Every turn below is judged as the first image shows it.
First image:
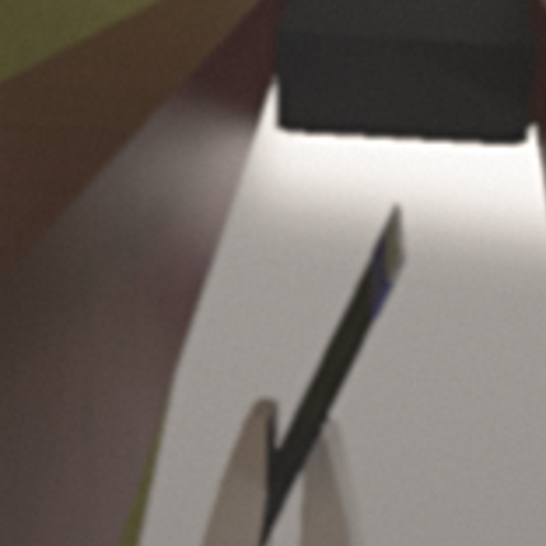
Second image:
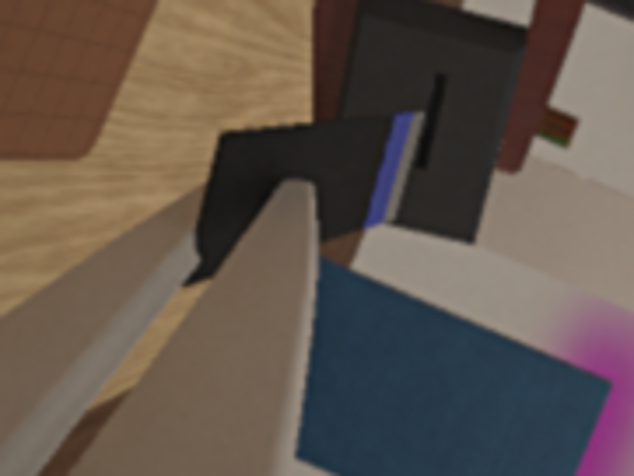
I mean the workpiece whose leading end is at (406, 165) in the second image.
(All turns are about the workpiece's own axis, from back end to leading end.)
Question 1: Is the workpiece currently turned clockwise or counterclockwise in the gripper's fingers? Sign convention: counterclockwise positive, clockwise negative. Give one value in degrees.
18.0
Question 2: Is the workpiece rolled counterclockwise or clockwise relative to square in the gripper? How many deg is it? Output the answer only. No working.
counterclockwise, 18.0°
